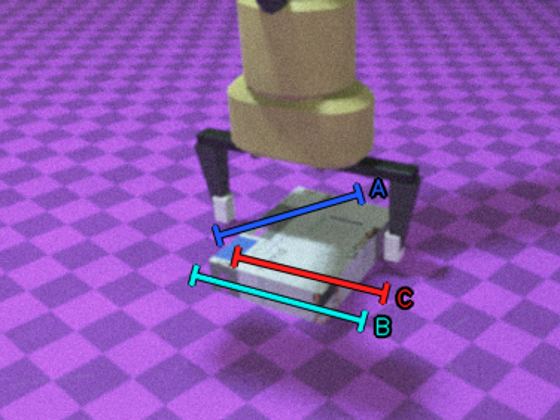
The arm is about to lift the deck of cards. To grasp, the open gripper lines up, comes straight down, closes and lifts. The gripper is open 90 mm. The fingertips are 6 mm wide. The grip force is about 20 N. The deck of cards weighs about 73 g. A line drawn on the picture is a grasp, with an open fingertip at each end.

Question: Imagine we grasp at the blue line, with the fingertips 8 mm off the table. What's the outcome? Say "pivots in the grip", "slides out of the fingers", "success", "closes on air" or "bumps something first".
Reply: slides out of the fingers
